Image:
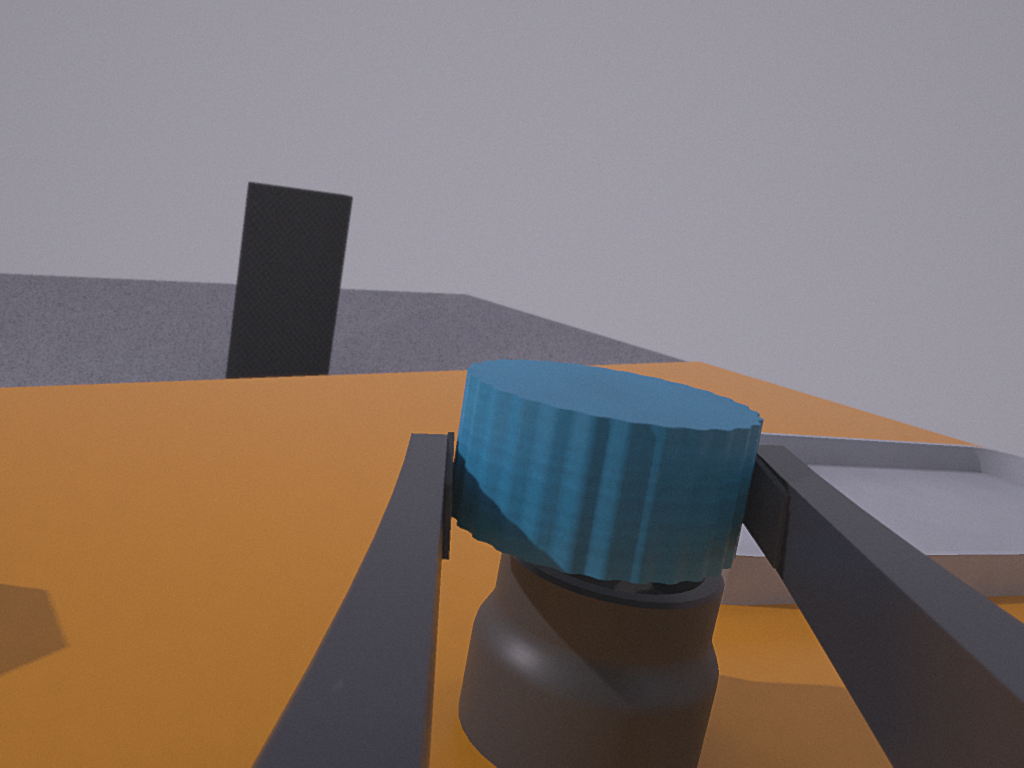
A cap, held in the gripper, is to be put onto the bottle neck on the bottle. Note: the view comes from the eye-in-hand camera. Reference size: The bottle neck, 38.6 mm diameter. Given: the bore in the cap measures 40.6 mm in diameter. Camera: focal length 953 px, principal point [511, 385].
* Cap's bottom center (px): [589, 525]
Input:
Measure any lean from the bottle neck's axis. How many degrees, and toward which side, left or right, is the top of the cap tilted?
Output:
2 degrees, left
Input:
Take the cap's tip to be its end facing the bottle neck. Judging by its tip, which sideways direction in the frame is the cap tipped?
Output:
Right
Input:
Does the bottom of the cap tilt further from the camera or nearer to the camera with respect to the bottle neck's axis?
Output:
Nearer
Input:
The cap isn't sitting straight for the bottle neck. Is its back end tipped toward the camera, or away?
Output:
Away
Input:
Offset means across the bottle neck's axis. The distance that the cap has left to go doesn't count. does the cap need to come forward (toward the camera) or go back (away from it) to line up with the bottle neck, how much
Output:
back, 13.1 mm
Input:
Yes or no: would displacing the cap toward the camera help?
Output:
No
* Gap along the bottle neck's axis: 8.5 mm
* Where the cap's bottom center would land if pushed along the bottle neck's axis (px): [579, 574]
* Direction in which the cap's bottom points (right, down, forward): [-0.15, 0.97, 0.18]
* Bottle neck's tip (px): [614, 553]
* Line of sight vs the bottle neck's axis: 69 deg
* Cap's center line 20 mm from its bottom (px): [611, 403]
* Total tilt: 2 deg
